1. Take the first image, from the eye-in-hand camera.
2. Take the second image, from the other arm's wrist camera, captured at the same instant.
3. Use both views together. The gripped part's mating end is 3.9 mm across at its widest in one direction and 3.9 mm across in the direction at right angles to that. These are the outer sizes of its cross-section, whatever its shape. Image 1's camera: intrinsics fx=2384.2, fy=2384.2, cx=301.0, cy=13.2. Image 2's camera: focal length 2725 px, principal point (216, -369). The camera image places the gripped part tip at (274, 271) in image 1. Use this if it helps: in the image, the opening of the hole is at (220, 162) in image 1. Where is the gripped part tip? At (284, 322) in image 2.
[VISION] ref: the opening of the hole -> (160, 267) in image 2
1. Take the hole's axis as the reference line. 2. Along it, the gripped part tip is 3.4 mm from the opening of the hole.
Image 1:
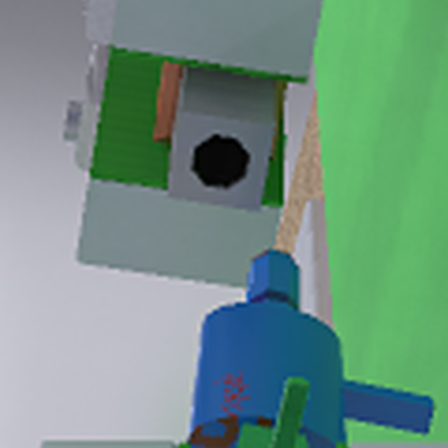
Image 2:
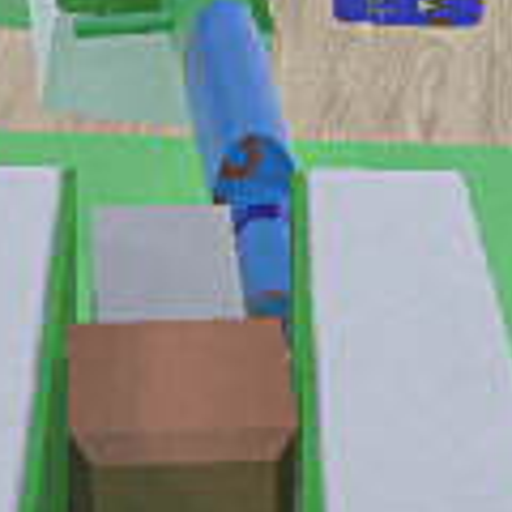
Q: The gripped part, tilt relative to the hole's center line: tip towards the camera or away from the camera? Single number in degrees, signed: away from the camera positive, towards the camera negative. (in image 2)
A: 2
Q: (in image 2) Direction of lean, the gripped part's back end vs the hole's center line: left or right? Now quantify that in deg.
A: left, 2 degrees
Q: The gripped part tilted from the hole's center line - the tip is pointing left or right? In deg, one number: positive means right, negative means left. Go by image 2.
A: 2
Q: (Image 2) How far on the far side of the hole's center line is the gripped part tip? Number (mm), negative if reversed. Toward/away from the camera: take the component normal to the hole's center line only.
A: 6
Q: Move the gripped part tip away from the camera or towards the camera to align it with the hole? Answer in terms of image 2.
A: towards
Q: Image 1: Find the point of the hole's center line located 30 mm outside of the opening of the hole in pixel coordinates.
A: (214, 333)
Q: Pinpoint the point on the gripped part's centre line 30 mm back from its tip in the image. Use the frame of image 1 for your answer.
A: (268, 444)
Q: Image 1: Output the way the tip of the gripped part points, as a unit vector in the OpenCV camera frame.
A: [0.00, -0.29, 0.96]
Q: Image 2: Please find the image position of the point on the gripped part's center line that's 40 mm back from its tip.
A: (212, 20)
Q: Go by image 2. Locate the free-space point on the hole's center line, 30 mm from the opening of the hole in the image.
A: (140, 41)
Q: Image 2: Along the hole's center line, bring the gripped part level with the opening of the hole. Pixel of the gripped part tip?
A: (289, 353)
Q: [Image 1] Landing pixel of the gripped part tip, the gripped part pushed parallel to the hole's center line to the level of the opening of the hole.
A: (273, 253)
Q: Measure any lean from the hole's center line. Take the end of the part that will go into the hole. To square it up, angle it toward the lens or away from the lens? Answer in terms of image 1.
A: Toward the lens
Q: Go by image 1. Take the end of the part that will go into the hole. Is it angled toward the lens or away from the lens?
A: Away from the lens
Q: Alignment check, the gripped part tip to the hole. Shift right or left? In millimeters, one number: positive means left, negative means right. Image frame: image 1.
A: 4
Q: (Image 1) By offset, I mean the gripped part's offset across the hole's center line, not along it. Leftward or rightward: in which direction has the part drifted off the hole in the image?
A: Rightward
